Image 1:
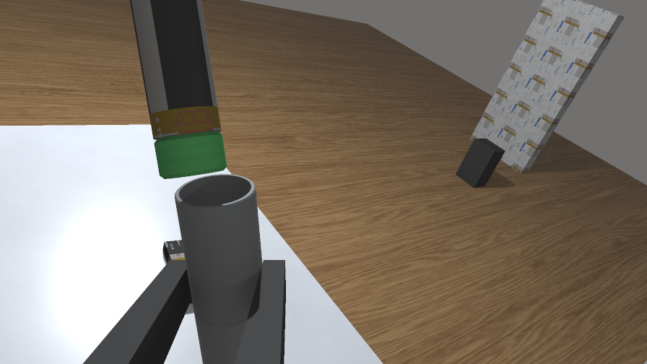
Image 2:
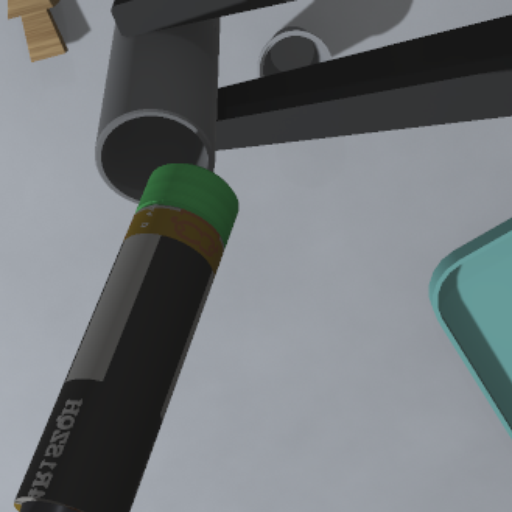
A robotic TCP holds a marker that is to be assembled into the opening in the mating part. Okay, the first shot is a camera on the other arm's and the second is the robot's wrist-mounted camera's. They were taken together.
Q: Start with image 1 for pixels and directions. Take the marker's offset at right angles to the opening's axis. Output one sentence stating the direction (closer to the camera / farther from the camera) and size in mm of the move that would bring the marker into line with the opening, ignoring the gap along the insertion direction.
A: Move it 6.3 mm farther from the camera.
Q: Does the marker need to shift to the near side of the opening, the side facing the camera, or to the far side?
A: far
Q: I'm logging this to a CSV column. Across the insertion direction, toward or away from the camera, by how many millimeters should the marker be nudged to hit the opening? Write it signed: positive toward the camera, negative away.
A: -6.3
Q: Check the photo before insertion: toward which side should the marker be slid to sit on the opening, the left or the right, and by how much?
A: The right, 5.1 mm
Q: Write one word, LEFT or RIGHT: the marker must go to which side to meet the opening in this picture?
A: RIGHT
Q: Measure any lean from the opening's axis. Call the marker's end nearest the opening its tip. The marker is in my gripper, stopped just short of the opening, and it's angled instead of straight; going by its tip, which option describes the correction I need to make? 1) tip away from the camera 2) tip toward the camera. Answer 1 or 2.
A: 1
